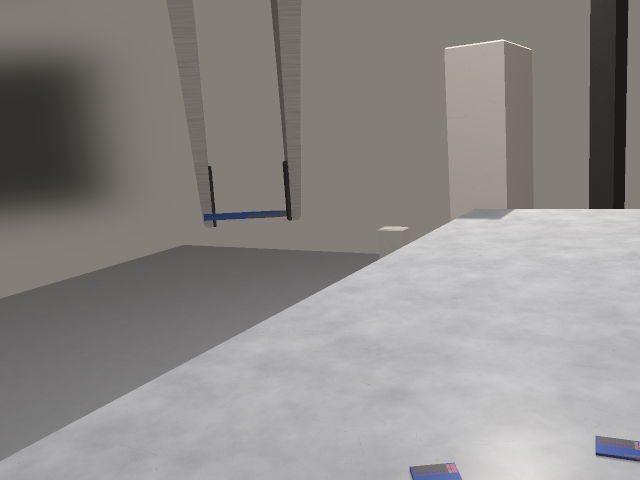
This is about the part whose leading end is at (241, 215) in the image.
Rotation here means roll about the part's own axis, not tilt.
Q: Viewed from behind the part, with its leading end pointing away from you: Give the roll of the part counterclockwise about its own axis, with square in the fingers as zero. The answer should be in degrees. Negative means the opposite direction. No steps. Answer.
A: 1.8
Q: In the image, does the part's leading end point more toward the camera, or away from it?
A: toward
